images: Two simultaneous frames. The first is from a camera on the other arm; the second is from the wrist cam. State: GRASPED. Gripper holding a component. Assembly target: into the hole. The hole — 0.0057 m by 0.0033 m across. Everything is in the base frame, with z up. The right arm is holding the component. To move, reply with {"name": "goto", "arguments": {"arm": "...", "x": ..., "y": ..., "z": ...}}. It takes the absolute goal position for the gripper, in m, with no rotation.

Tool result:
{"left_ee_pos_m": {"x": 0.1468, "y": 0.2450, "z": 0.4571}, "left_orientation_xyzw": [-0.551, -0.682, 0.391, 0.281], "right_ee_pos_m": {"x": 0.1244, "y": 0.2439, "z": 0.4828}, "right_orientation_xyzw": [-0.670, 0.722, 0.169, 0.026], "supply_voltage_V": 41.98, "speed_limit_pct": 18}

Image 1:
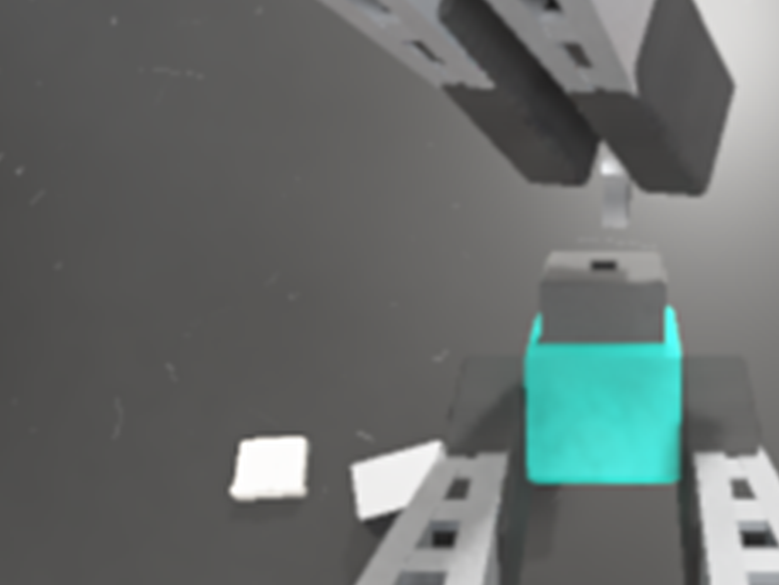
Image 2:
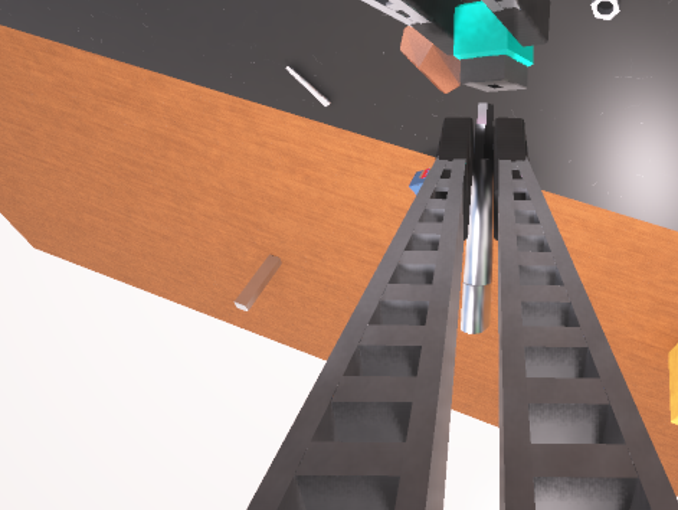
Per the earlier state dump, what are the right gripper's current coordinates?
{"x": 0.1244, "y": 0.2439, "z": 0.4828}
